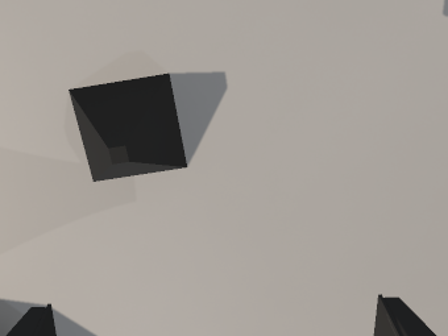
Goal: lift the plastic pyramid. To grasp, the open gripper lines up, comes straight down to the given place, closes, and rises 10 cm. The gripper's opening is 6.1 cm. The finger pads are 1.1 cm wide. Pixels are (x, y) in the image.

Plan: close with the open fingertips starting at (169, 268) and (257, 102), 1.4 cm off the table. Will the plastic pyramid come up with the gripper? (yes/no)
no
